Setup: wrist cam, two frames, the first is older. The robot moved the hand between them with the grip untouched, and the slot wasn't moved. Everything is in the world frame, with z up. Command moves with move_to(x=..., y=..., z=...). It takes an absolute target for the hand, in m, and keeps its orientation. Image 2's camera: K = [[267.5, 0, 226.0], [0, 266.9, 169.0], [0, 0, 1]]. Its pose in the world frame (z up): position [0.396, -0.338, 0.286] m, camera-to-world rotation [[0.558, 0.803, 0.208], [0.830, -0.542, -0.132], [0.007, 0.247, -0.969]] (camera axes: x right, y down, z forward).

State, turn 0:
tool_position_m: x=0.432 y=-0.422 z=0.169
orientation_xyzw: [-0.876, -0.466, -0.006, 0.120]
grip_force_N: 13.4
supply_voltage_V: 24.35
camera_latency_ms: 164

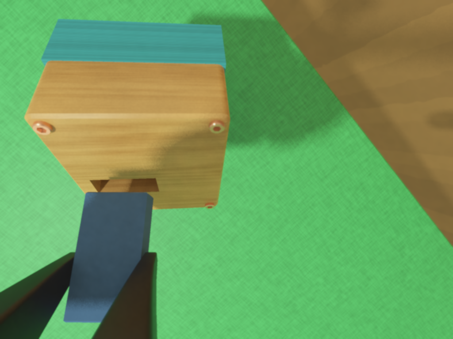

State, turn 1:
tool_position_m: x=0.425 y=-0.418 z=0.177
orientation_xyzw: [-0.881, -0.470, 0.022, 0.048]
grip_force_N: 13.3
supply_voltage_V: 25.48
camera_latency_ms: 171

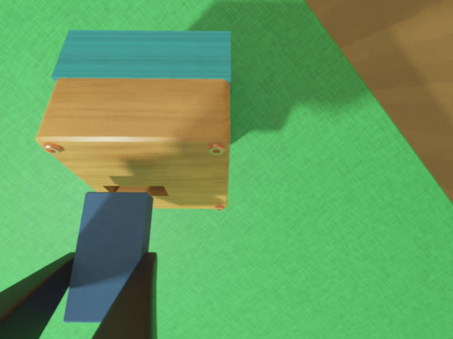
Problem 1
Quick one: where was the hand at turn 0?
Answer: x=0.432 y=-0.422 z=0.169
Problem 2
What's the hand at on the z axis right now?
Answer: 0.177
